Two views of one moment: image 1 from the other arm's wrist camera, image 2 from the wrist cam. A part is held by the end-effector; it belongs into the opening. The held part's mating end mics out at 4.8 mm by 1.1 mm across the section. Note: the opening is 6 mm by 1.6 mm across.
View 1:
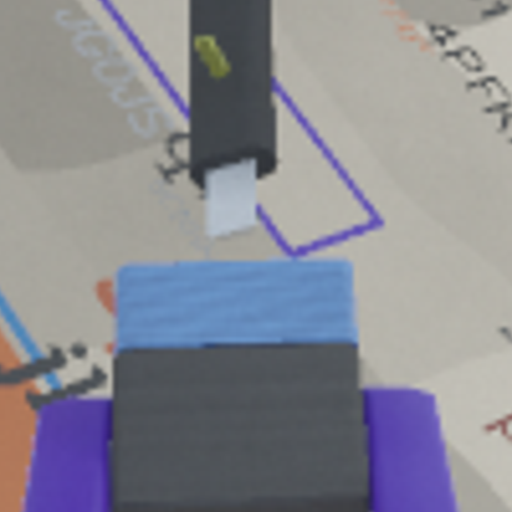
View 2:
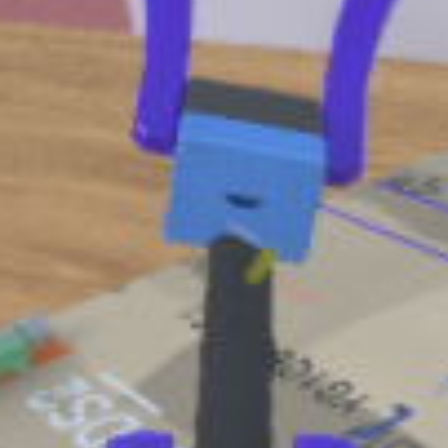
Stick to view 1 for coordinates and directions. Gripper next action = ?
Roll the part 21° counterclockwise, as seen from its back end. Then slide it straight in.
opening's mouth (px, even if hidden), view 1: (236, 314)
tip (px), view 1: (235, 233)
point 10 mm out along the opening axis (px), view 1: (234, 227)
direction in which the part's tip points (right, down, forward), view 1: [0.06, 0.81, -0.59]
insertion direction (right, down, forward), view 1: [0.06, 0.81, -0.59]
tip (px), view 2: (242, 230)
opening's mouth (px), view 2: (243, 202)
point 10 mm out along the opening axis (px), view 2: (242, 233)
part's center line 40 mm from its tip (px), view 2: (235, 391)
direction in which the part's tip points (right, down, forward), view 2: [-0.04, -0.51, 0.86]
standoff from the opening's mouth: 9.2 mm
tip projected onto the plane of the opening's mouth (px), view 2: (243, 201)
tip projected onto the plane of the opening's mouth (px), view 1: (237, 313)
